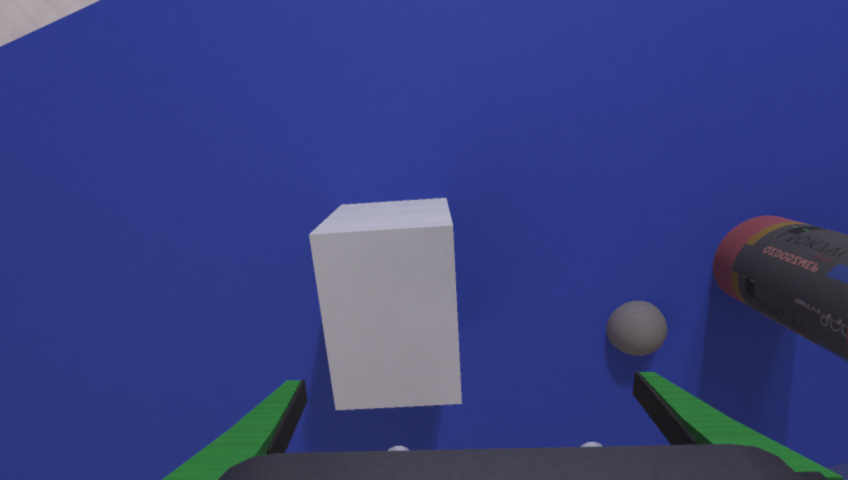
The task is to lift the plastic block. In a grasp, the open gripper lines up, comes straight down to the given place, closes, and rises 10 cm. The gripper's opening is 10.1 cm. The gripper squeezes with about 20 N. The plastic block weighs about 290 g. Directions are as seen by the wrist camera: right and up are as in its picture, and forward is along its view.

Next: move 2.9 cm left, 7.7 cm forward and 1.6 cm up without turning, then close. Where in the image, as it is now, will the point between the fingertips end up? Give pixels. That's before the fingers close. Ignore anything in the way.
(393, 299)

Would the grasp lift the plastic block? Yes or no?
Yes
